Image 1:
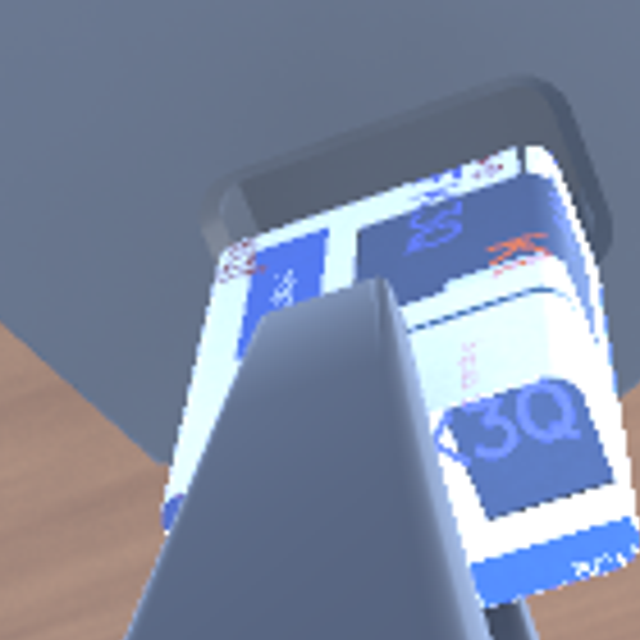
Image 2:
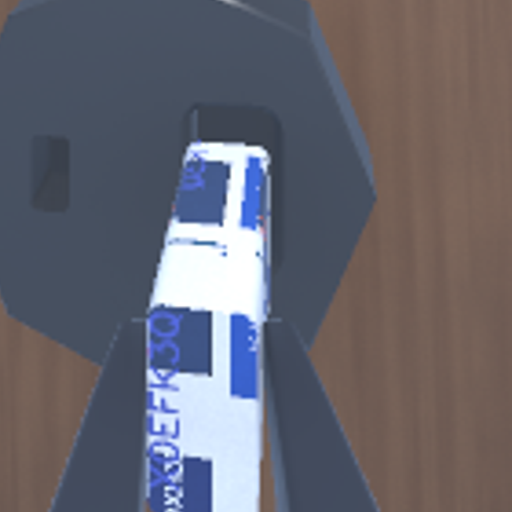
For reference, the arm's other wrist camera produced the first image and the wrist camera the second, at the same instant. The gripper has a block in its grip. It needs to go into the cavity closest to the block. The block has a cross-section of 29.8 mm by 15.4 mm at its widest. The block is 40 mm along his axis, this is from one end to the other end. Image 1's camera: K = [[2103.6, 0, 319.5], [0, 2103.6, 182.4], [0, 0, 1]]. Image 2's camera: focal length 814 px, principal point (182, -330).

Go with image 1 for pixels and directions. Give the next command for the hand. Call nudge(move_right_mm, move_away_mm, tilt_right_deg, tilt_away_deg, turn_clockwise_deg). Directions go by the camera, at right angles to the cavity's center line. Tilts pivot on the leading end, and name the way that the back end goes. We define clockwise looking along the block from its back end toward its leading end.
nudge(-0.4, 0.1, 0, 0, 0)
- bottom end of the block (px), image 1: (408, 274)
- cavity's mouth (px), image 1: (405, 224)
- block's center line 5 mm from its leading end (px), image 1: (407, 300)
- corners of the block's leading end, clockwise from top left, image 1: (210, 251), (546, 137), (606, 297), (278, 403)
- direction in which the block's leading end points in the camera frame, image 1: [0.05, -0.39, 0.92]
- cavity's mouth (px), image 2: (231, 190)
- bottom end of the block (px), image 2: (227, 223)
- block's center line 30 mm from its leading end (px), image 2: (209, 357)
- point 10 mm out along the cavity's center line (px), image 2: (227, 224)
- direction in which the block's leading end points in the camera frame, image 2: [0.14, 0.00, 0.99]
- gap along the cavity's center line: 10.5 mm
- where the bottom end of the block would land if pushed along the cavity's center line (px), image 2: (231, 188)
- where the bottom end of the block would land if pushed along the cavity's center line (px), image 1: (409, 223)
